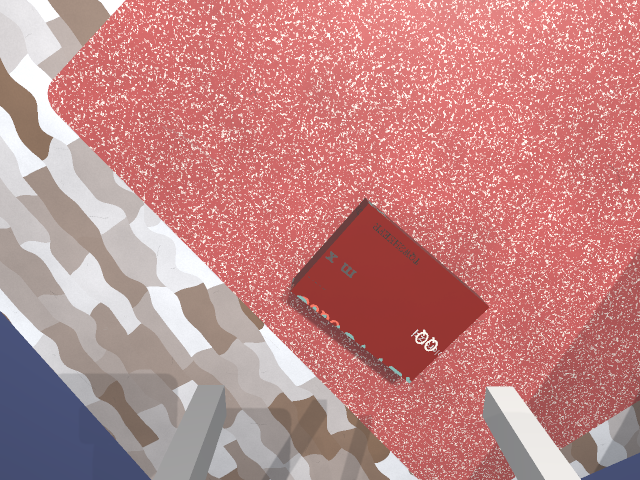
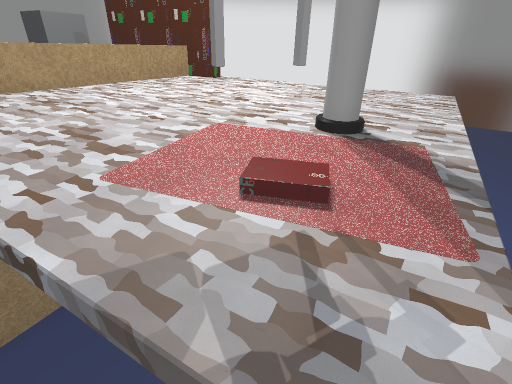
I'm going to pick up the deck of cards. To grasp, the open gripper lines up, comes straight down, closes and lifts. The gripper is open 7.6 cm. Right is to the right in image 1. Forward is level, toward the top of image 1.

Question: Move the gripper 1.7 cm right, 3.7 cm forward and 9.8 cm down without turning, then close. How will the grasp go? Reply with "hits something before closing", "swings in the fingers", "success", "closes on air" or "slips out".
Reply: closes on air

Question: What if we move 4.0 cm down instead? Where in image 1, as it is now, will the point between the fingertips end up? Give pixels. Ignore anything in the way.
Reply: (346, 332)

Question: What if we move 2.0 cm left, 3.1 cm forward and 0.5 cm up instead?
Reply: (282, 308)
